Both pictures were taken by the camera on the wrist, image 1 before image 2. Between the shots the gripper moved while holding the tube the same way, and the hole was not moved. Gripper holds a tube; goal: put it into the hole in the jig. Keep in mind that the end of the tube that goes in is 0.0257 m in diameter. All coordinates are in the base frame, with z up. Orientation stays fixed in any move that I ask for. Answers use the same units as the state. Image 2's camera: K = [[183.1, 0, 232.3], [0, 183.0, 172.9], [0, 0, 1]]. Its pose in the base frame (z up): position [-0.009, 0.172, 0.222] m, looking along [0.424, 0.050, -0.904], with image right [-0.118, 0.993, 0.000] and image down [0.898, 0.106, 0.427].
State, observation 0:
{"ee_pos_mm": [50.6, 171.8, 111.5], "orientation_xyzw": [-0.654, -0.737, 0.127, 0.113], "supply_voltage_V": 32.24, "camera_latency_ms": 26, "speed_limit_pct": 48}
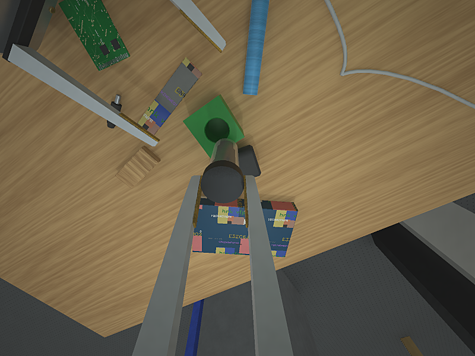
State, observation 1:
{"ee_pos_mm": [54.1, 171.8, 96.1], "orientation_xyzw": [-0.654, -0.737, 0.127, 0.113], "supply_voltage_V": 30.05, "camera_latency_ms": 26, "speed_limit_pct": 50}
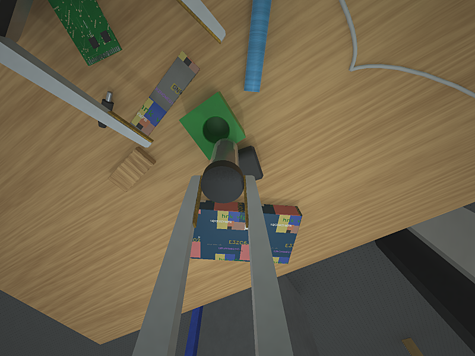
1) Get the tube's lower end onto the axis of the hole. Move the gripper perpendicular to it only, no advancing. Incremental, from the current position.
[-18.8, -11.9, 0.0]

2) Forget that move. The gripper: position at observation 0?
[50.6, 171.8, 111.5]
